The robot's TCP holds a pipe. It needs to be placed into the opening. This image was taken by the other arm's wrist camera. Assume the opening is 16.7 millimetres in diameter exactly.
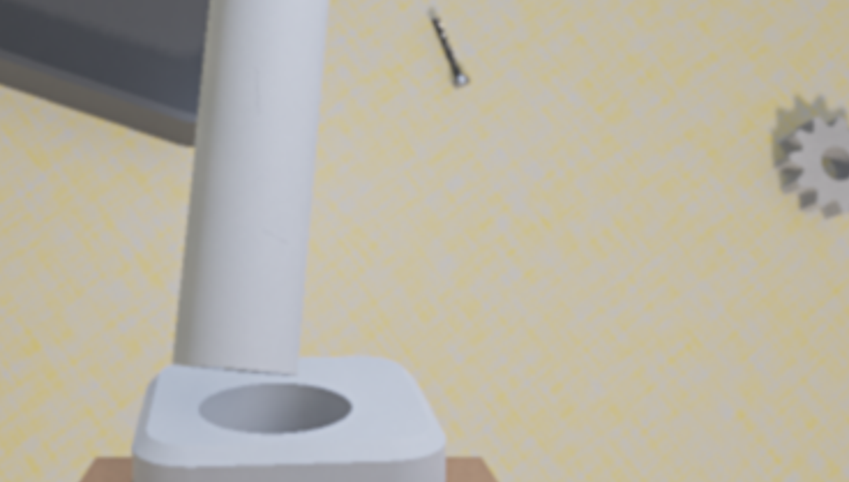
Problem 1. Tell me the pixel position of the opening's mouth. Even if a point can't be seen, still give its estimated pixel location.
(275, 406)
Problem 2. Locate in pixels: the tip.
(234, 370)
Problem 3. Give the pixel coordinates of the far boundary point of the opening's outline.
(273, 382)
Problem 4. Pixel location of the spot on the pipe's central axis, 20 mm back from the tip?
(252, 185)
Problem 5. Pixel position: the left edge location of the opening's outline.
(198, 408)
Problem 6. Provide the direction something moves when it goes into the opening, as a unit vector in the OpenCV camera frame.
[0.01, 0.99, 0.13]
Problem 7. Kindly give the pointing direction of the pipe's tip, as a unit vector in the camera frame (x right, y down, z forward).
[-0.09, 0.98, -0.20]
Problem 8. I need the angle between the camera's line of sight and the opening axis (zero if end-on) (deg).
70.9
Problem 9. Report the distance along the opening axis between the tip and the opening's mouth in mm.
4.7 mm
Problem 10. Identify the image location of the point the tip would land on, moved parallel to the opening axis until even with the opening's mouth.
(235, 412)
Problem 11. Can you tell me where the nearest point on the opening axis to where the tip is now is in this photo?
(274, 364)
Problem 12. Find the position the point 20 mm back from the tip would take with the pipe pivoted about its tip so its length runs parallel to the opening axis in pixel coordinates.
(231, 182)
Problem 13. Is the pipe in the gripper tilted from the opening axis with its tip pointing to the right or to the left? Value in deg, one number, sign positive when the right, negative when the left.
-6.2
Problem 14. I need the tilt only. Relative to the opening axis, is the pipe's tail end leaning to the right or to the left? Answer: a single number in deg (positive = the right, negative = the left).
6.2
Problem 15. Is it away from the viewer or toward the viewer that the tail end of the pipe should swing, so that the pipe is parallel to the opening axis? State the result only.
toward
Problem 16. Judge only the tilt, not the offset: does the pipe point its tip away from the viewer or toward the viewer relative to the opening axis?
toward
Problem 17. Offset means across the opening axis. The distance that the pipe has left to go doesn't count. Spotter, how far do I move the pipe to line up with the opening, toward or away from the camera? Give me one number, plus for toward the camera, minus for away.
-1.7 mm
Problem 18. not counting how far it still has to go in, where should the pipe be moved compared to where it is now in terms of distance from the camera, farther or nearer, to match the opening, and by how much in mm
farther, 1.7 mm
